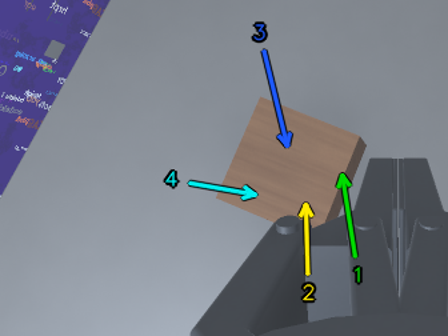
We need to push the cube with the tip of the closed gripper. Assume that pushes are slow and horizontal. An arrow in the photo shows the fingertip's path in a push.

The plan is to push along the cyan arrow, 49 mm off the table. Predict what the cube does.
It slides, and turns counterclockwise by about 25° (seen from above).

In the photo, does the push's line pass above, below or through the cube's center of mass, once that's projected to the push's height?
Below it

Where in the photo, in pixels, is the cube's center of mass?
[298, 169]

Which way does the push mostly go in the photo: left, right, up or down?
right

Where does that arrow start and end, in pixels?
From [190, 183] to [254, 194]
